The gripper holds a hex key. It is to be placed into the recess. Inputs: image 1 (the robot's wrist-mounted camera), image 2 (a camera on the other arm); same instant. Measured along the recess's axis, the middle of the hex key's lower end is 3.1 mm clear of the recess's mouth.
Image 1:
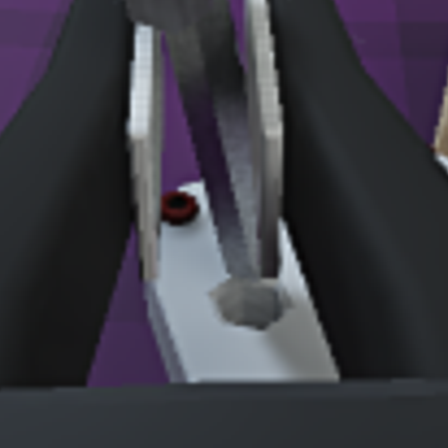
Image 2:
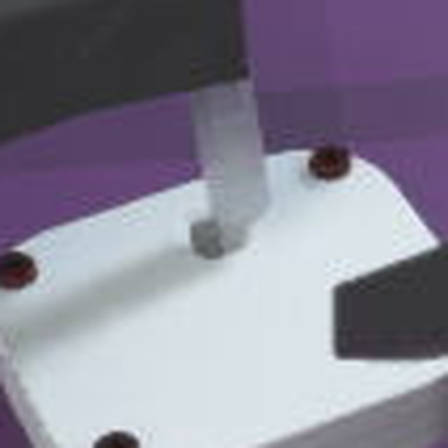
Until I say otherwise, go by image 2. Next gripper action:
Tilt the hex key's top 3° to the right and 9° nearer to the camera, pivoting on its tip. Turn it 14° anticlockwise, as seen from its top. Move the hex key 3.4 mm to the left. Then slide it straight in.
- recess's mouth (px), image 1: (250, 300)
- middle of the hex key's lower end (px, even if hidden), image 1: (254, 261)
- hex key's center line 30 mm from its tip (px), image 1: (205, 53)
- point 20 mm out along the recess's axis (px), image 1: (250, 166)
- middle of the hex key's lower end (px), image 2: (241, 211)
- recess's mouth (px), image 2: (215, 231)
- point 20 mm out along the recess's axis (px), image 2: (199, 98)
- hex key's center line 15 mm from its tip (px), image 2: (222, 99)
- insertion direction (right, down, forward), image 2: [0.02, 0.61, 0.79]
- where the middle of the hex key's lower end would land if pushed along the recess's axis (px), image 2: (243, 230)
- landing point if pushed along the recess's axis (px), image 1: (254, 279)
